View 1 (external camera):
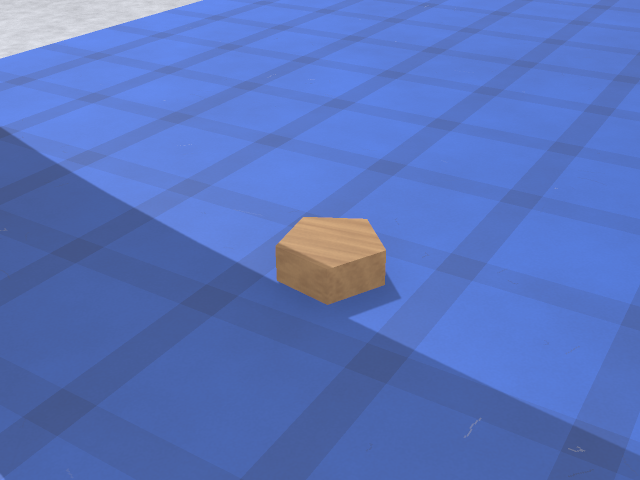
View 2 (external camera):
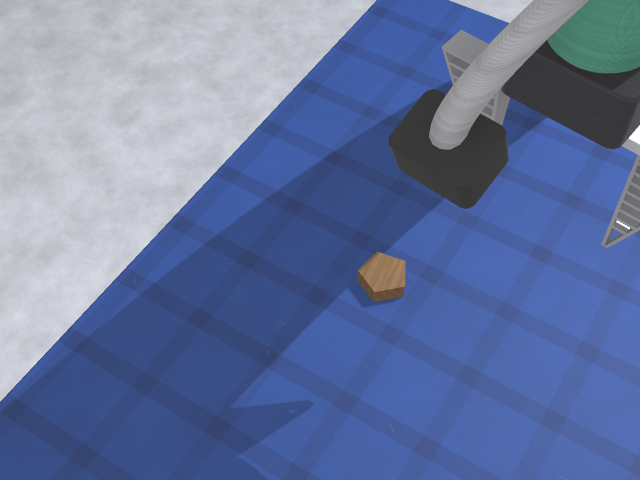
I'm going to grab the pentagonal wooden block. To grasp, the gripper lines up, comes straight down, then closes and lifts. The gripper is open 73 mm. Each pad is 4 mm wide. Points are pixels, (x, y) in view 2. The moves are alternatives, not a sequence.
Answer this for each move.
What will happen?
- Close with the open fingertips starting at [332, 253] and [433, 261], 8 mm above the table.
It slips out as the fingers close.
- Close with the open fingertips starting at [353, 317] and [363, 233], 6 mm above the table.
It slips out as the fingers close.
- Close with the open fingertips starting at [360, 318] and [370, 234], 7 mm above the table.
It slips out as the fingers close.
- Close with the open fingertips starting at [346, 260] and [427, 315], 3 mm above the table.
It's held firmly, and lifts cleanly.
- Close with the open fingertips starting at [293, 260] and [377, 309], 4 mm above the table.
The fingers miss it, and close on air.
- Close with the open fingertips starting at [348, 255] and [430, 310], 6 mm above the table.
It's held firmly, and lifts cleanly.
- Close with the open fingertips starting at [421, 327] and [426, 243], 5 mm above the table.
The fingers miss it, and close on air.
